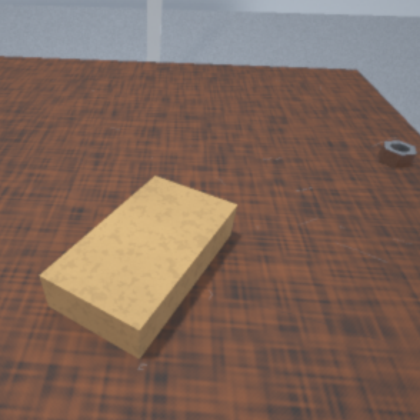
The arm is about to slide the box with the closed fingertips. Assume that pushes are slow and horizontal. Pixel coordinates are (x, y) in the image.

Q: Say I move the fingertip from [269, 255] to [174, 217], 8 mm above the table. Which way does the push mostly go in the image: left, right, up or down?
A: left

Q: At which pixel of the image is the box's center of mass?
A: [148, 252]

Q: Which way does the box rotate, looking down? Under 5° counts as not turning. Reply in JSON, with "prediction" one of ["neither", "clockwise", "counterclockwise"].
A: {"prediction": "counterclockwise"}
